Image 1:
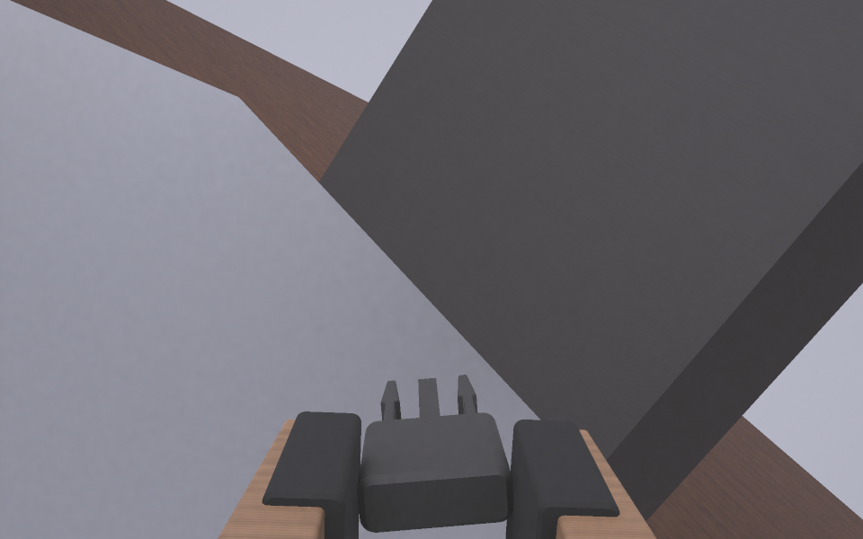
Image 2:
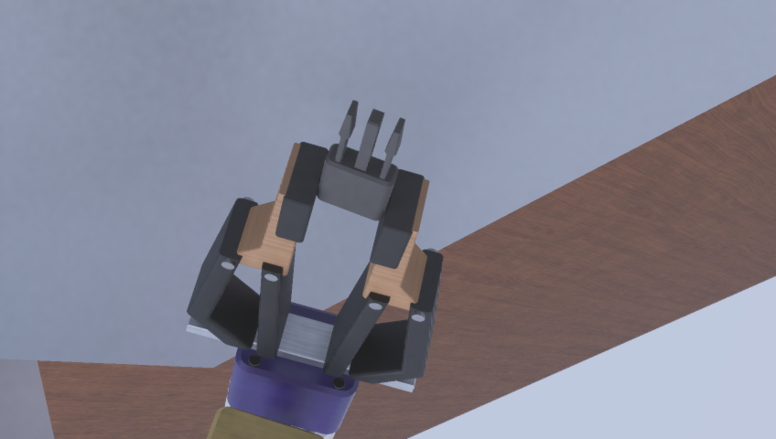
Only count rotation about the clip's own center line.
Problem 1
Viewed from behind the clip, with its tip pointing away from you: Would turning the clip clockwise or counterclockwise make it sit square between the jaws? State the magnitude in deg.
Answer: clockwise, 7 degrees

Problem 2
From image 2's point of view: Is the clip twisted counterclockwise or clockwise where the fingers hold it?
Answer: clockwise
